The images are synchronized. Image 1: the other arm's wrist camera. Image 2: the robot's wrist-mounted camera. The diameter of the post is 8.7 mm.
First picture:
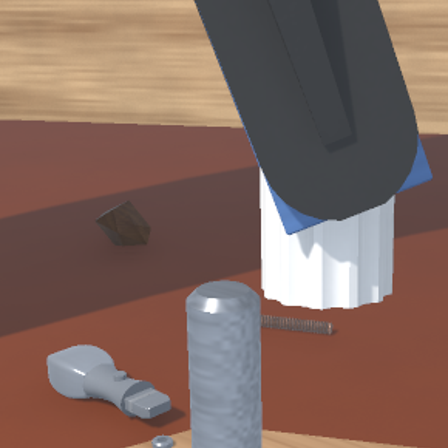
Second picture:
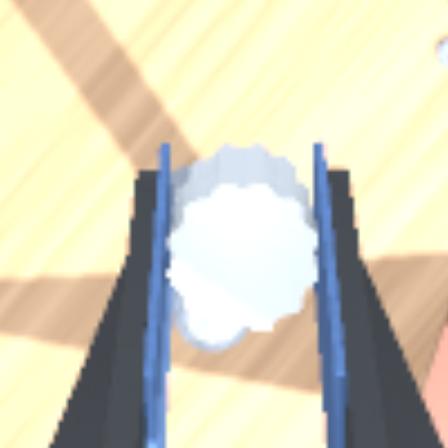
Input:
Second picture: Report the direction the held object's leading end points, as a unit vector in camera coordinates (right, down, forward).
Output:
[-0.02, -0.07, 1.00]
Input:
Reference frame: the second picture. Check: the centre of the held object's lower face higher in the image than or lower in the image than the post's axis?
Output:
Higher
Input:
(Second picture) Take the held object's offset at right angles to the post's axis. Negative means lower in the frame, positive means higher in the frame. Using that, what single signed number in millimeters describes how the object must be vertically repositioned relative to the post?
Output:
-12 mm
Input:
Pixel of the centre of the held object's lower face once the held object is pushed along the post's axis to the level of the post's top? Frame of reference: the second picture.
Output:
(242, 208)
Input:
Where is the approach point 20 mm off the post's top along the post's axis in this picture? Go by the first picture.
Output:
(218, 120)
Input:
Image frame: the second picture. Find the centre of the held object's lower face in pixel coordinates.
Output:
(243, 209)
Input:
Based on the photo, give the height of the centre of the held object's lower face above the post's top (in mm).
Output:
1
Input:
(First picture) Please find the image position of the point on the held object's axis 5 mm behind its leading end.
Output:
(326, 247)
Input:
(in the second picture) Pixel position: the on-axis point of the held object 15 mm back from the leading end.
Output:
(243, 242)
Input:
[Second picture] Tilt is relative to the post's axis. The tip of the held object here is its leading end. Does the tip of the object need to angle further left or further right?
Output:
Further left
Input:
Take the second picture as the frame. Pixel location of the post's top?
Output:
(214, 315)
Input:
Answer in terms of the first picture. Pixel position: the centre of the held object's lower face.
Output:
(326, 290)
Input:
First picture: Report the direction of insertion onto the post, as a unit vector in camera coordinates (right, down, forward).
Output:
[0.03, 0.93, 0.36]
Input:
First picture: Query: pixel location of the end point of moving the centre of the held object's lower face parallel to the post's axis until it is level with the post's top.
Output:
(326, 295)
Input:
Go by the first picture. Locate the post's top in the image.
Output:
(222, 289)
